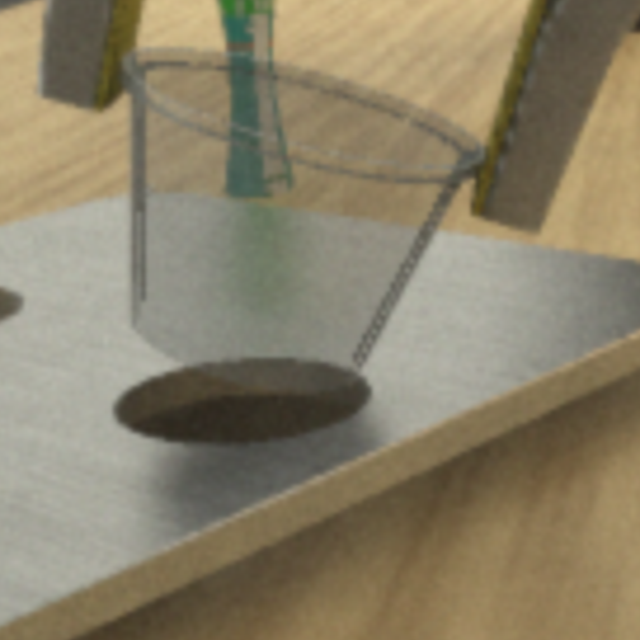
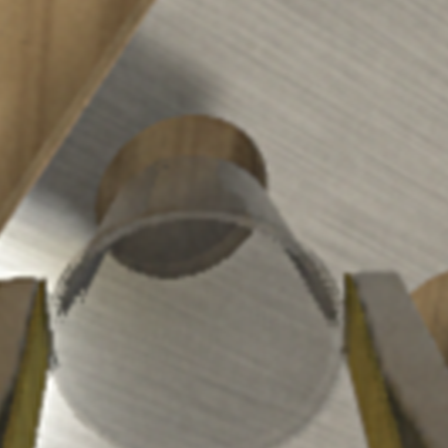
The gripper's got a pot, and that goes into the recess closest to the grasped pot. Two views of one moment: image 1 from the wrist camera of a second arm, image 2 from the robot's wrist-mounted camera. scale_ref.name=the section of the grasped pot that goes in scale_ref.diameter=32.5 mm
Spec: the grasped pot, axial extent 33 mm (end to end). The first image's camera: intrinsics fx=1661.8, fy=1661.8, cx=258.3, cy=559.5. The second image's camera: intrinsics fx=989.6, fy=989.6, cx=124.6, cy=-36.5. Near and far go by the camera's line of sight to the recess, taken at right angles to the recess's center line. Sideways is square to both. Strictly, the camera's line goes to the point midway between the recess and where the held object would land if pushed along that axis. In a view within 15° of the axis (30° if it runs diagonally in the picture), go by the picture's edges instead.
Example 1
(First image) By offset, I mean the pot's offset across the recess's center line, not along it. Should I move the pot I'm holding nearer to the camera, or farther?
I should move it nearer.
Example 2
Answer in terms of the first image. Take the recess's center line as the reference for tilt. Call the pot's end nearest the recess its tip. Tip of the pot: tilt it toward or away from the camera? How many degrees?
Toward, 4°
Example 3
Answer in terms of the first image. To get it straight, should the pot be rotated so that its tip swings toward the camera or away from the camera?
Toward the camera
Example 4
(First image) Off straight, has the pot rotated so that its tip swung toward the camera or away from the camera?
Away from the camera
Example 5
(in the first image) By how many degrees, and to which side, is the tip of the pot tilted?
18° to the left
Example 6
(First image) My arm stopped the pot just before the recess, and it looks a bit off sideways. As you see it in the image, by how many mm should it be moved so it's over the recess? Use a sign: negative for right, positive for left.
+1.1 mm
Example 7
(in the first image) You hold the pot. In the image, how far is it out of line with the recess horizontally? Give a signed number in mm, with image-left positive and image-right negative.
-1.1 mm
